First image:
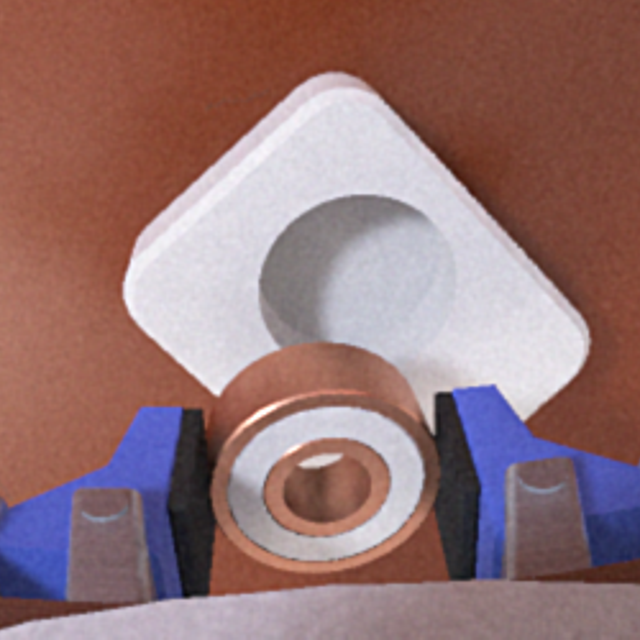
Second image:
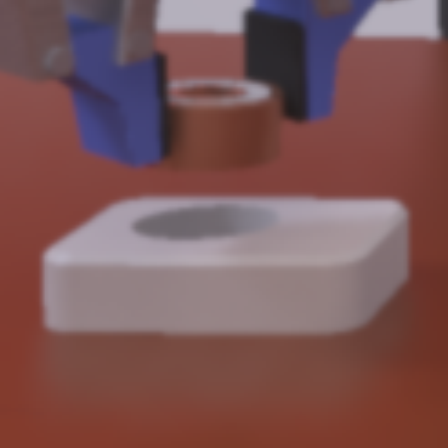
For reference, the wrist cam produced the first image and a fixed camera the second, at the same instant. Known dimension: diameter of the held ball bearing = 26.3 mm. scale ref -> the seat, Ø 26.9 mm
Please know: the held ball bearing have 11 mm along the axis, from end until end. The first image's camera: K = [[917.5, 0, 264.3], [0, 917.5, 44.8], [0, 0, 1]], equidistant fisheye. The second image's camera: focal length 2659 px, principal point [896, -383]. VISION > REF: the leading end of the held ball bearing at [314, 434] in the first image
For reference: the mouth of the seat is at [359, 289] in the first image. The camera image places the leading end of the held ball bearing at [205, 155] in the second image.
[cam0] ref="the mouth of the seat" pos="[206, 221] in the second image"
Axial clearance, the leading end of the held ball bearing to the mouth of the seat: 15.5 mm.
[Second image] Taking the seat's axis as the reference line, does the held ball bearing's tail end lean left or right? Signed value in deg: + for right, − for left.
2.8

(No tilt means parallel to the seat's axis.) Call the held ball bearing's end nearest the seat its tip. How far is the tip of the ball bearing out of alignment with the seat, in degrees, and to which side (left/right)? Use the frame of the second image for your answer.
2.8 degrees, left

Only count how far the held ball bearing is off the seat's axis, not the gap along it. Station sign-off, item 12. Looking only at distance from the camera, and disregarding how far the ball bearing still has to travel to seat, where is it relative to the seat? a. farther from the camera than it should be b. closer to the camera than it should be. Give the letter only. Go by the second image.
b

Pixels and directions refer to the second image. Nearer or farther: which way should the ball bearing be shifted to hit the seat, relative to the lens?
Farther

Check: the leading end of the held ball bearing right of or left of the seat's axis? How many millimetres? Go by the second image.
0.0 mm
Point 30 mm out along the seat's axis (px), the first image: [398, 399]
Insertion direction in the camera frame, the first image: [-0.04, -0.13, 0.99]
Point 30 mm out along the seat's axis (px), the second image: [204, 60]
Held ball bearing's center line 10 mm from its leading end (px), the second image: [207, 99]
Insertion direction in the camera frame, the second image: [0.01, 1.00, 0.02]
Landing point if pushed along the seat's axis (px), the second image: [206, 240]
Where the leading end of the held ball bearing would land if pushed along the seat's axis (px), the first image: [304, 376]
